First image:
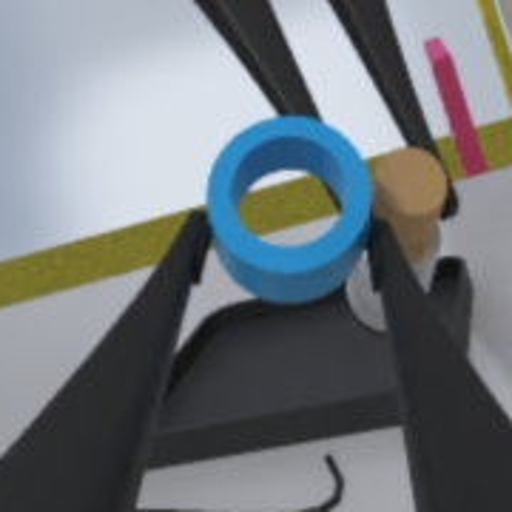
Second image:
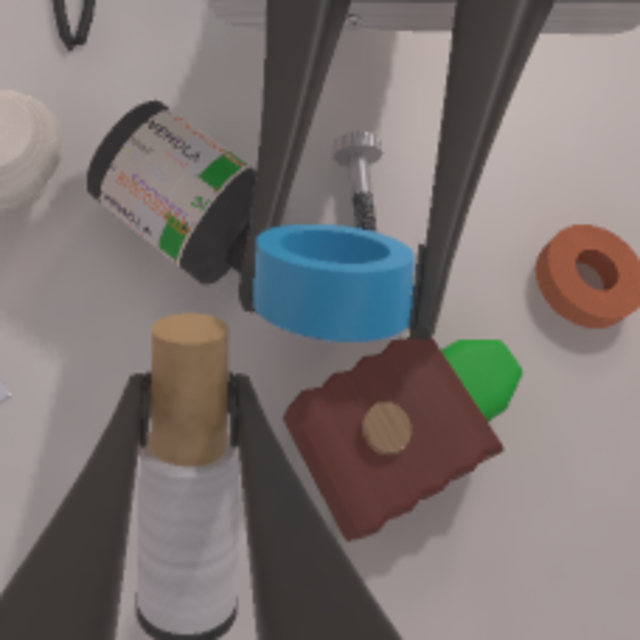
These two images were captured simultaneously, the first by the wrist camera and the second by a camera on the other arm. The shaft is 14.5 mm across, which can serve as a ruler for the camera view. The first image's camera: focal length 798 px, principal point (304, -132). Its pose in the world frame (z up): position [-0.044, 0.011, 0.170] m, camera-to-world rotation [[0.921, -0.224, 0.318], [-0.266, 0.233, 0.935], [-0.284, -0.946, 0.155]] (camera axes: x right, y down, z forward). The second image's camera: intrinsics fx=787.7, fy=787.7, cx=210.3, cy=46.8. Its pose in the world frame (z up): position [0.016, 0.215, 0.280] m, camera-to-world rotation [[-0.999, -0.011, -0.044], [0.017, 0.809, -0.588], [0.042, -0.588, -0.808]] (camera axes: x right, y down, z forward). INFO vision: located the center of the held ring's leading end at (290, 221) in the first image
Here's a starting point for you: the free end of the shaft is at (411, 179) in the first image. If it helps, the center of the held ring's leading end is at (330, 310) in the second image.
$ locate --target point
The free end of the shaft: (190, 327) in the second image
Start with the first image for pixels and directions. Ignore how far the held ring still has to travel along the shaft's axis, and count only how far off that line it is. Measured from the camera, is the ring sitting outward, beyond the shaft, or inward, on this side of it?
Inward
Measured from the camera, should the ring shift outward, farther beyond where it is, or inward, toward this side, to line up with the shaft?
Outward
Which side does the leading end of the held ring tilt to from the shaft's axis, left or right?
Right
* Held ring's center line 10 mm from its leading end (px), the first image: (289, 194)
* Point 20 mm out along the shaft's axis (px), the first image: (423, 123)
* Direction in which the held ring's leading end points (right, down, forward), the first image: [0.01, 0.77, 0.64]
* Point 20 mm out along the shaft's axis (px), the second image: (191, 222)
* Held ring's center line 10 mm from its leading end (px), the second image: (333, 258)
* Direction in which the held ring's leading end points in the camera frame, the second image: [-0.05, 1.00, 0.05]
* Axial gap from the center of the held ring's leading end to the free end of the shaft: 3 mm
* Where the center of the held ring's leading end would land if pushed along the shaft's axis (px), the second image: (330, 326)
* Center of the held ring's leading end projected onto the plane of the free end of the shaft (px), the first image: (289, 229)
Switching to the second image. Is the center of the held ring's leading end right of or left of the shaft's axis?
Right
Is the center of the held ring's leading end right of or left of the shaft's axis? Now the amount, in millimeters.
Right, 26 mm
